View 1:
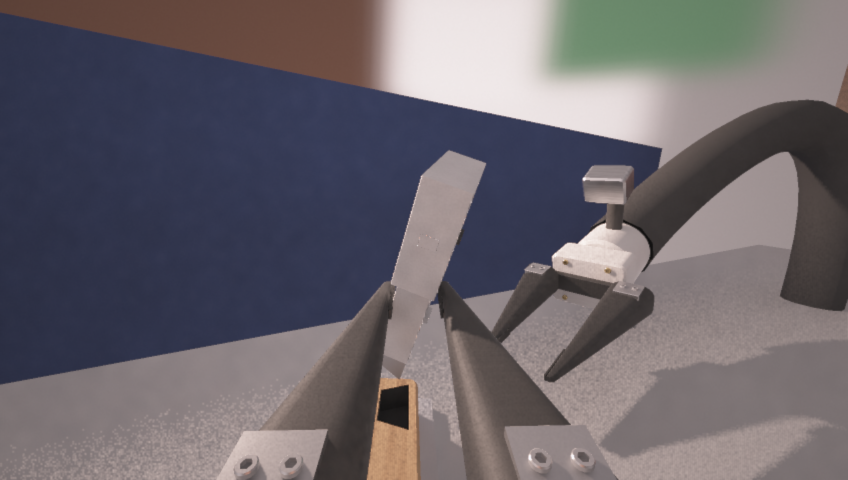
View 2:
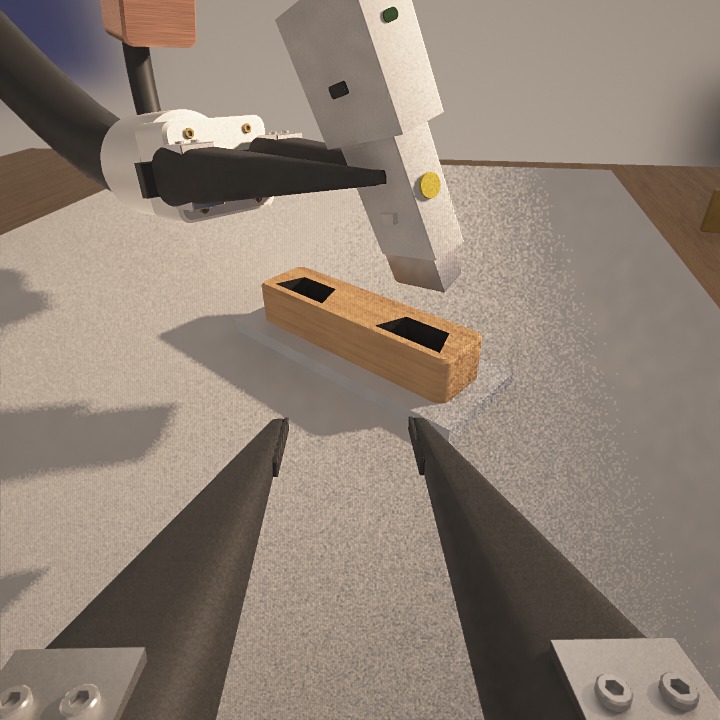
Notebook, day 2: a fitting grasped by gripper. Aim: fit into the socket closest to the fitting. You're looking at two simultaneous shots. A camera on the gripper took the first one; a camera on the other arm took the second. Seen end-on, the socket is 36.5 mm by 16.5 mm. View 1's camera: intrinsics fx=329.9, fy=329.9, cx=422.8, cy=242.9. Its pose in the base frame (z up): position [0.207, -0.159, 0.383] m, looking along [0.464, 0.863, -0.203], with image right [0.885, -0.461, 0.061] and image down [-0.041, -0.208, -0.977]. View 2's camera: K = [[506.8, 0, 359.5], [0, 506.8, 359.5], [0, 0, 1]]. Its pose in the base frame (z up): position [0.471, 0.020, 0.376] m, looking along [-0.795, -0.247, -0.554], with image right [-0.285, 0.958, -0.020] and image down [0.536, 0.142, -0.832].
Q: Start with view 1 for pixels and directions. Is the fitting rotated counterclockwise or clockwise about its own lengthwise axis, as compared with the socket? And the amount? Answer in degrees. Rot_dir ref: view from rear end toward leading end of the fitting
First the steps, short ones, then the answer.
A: Across its leading end, its midline runs from (385, 347) to (407, 357)
Matched to the socket, that would run from (384, 350) to (408, 355)
So it's rolled about 14° clockwise
Final answer: Clockwise, 14 degrees

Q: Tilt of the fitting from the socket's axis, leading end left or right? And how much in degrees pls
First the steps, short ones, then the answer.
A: Leading end at (396, 352)
50 mm back along its center line: (420, 280)
If it were straight, that would be at (400, 264)
The difference has a component of 19.9 px right
At about 2.01 px/mm, that's 19.9 / 2.01 = 9.9 mm
Its rear end leans asin(9.9 / 50) = 11° that way, so its leading end points left
Final answer: Left, 11 degrees

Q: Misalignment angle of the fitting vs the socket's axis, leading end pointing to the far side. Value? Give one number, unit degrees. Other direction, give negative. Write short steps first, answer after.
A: If it were straight, the fitting would be seen about 60° from end-on
It's seen about 43° from end-on
Its rear end leans 60 - 43 = 17° to the near side, so its leading end points to the far side
Final answer: 17

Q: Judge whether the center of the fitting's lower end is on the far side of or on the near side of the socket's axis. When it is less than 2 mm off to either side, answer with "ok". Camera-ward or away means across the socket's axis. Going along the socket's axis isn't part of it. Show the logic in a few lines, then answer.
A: View 1: leading end at (396, 352), socket at (393, 404)
View 2: leading end at (431, 279), socket at (416, 331)
Let g be the gap along the axis, d the offset away from view 1's camera, and s the offset to the right in view 1
s ≈ 0.1 mm
In view 1 it looks 25.7 mm out along the axis: 0.79 g + 0.61 d = 25.7
In view 2 it looks 22.1 mm out along the axis: 0.86 g - 0.28 d - 0.42 s = 22.1
Solving: g = 27.8 mm, d = 6.2 mm
Final answer: Far side
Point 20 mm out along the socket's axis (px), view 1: (395, 371)
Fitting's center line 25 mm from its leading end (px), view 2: (412, 223)
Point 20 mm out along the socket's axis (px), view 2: (418, 291)
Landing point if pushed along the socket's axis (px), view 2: (427, 336)
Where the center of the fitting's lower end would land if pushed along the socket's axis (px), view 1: (394, 397)

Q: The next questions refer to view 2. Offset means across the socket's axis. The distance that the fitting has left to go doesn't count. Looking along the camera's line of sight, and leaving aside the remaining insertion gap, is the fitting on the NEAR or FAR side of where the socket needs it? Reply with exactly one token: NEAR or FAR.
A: NEAR
